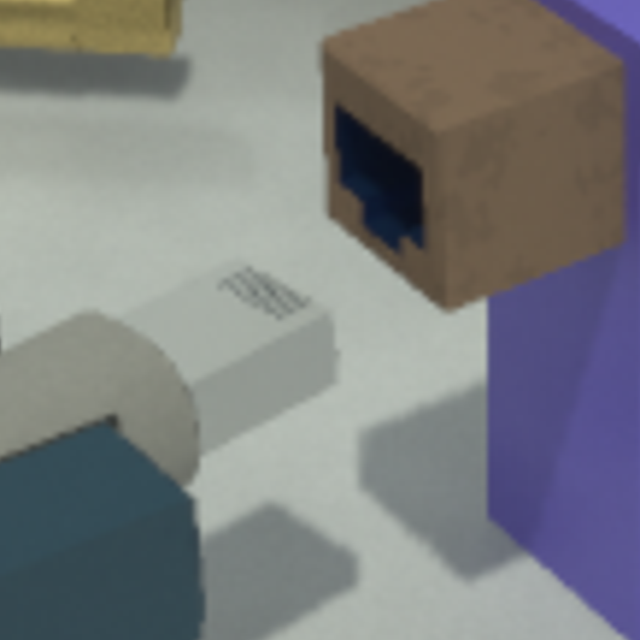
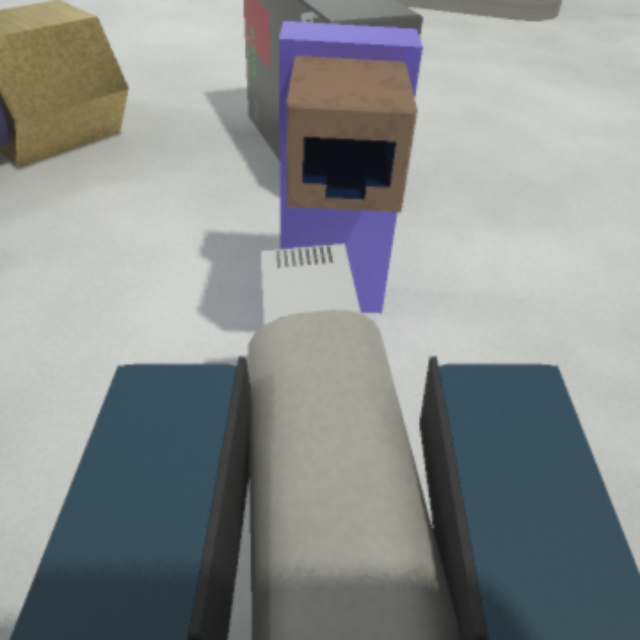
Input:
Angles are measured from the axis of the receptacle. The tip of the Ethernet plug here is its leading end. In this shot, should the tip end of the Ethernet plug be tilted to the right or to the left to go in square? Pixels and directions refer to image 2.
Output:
It should be tilted to the right.
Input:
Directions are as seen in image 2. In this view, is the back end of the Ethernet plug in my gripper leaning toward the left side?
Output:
No
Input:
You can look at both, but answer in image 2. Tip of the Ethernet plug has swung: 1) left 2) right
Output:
1
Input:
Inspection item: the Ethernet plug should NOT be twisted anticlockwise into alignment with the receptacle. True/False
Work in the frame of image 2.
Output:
True
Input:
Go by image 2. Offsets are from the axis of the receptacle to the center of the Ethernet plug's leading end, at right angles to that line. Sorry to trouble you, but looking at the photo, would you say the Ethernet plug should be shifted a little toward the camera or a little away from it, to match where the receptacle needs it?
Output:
toward
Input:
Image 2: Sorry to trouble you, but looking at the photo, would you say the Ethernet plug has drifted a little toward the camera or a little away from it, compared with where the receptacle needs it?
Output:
away
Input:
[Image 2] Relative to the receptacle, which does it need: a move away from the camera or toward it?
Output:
toward
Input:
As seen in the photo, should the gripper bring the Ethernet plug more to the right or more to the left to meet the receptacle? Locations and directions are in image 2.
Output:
It should bring it more to the right.
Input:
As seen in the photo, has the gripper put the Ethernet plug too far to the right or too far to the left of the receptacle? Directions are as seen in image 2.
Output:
It has put it too far to the left.
